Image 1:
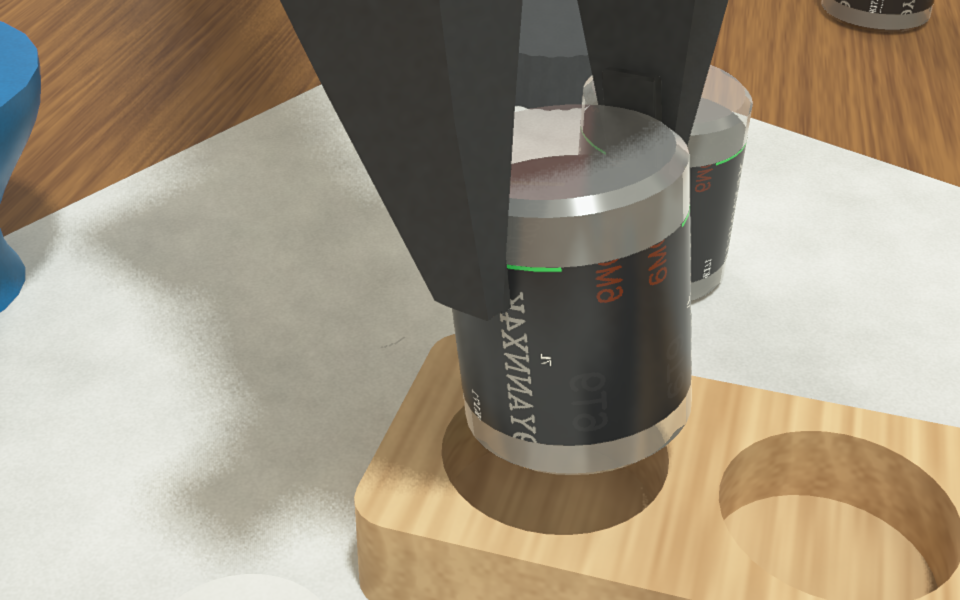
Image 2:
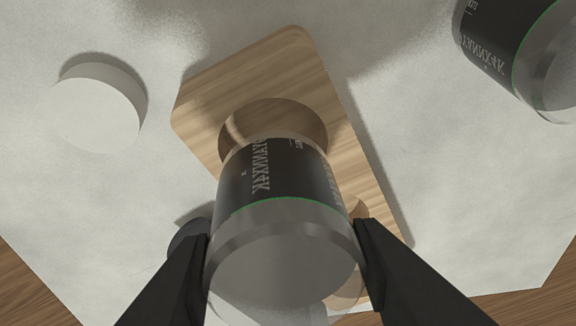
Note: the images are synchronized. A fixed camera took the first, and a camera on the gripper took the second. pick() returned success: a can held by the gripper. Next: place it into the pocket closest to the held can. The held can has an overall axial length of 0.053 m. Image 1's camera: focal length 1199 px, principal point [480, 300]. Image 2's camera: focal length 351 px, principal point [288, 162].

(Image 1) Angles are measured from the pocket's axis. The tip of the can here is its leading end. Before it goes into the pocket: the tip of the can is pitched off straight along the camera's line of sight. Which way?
Toward the lens
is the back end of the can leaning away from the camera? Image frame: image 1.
yes
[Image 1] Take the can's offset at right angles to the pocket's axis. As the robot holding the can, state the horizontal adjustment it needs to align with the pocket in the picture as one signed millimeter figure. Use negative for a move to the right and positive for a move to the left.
+3.8 mm
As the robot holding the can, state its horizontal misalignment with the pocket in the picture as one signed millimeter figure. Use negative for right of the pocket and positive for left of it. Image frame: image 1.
-3.8 mm
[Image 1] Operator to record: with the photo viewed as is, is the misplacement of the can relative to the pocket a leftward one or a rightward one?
Rightward
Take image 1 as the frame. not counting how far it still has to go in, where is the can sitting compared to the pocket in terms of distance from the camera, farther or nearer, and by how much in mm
nearer, 2.9 mm
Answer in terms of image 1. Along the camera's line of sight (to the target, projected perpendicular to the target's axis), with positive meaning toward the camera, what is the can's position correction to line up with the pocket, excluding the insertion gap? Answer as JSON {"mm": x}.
{"mm": -2.9}
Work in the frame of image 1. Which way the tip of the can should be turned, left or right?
It should be turned to the left.
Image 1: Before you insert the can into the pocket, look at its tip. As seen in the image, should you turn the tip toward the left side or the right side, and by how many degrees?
The left side, 7 degrees
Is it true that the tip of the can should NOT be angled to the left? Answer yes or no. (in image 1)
no
